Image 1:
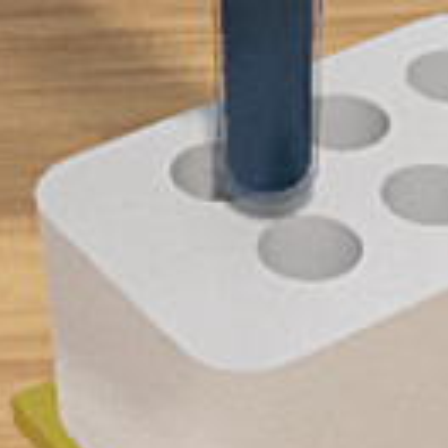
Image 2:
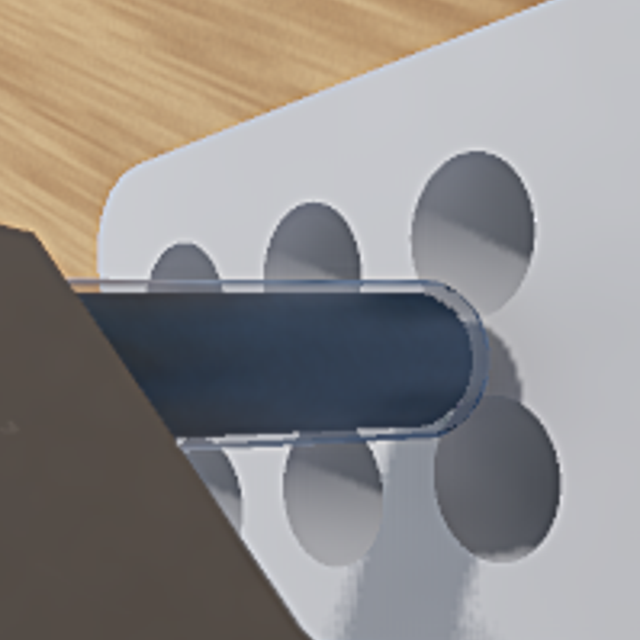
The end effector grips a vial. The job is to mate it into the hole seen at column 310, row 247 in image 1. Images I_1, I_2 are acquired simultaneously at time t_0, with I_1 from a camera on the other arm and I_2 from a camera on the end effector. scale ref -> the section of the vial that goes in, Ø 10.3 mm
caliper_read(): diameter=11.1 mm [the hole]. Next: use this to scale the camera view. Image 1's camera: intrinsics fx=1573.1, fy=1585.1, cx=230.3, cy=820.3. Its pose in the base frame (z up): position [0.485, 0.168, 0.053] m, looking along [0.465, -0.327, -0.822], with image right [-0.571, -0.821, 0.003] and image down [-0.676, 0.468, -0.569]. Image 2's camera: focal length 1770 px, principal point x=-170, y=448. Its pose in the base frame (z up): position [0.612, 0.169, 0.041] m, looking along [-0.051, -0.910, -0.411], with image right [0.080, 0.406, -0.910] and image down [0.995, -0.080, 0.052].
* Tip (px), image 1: x=269, y=175
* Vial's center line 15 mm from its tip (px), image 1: x=267, y=36
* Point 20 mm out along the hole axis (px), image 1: x=319, y=59
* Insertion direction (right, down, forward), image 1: [0.00, 0.57, 0.82]
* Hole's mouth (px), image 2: x=470, y=235
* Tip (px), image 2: x=434, y=359
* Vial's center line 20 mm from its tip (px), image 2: x=191, y=365
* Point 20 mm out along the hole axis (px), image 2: x=223, y=236
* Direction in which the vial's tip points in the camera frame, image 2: [0.89, -0.04, 0.46]
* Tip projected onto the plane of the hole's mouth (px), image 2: x=476, y=357
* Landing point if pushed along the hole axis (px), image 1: x=268, y=207
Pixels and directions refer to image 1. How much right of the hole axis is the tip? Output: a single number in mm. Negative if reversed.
-4.5
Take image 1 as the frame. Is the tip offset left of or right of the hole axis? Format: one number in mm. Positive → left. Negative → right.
+4.5
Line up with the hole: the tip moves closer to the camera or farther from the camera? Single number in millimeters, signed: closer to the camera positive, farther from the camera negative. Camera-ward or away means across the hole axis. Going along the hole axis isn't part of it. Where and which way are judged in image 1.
+6.7
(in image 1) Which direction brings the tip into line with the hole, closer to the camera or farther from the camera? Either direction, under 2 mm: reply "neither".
Closer
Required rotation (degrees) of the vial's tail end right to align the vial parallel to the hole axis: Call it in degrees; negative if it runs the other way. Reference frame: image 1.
+2
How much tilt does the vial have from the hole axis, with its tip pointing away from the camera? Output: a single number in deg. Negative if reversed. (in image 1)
+2
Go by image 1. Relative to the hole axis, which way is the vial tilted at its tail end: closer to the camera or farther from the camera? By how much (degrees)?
Closer, 2°
